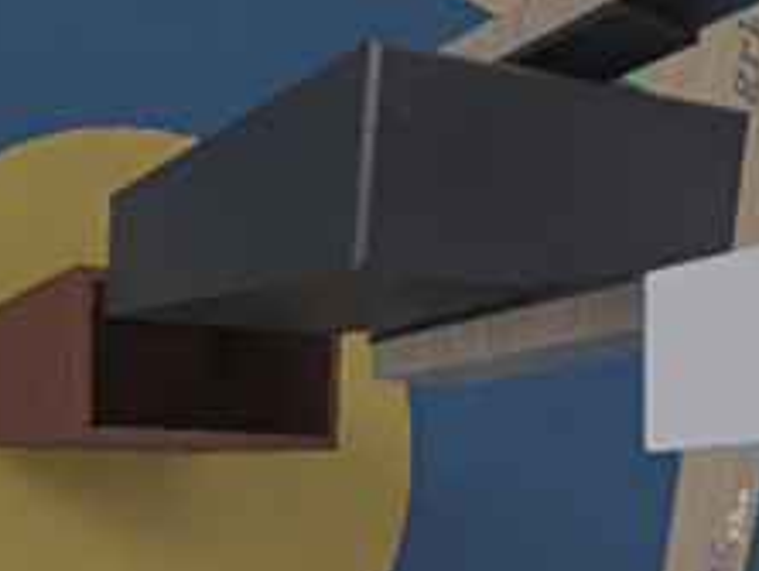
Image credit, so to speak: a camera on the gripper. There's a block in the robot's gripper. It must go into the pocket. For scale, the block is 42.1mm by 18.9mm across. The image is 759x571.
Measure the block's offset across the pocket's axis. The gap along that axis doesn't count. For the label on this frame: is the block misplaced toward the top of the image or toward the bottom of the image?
Top
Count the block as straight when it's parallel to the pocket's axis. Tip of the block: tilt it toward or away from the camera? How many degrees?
Toward, 8°
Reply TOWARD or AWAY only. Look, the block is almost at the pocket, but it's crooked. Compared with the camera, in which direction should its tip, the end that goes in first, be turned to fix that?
TOWARD
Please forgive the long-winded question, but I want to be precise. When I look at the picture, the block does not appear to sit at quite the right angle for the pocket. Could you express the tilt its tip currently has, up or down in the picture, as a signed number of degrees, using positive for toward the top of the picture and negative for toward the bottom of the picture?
+3°
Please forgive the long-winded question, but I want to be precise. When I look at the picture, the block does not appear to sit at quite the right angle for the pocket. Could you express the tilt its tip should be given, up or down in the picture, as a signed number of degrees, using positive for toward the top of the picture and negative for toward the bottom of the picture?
-3°
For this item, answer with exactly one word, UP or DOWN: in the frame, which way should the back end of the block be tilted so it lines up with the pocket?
UP
